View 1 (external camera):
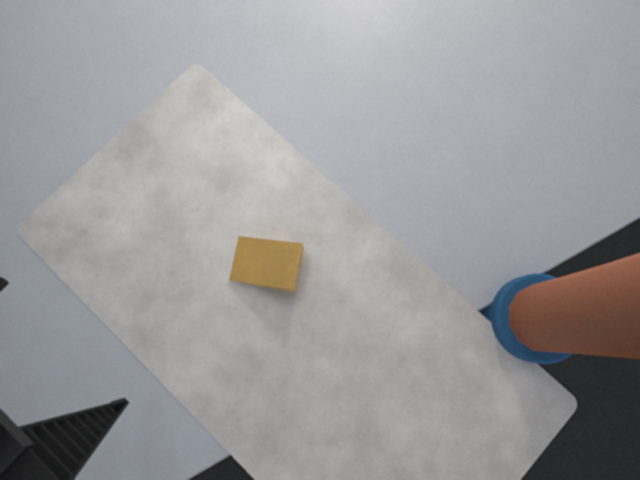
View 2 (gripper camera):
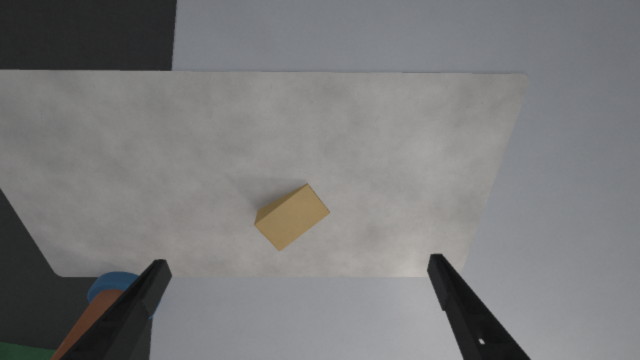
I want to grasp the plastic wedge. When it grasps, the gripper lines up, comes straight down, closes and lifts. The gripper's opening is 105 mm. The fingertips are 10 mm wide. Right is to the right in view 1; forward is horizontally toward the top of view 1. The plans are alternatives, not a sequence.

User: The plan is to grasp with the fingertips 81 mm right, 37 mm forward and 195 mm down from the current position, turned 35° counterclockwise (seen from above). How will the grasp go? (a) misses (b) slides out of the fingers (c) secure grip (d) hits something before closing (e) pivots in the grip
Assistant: a

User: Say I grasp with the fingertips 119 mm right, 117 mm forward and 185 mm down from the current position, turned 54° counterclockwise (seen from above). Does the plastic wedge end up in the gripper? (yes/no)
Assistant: no

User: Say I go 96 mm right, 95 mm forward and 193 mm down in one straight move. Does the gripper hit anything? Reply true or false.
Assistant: true
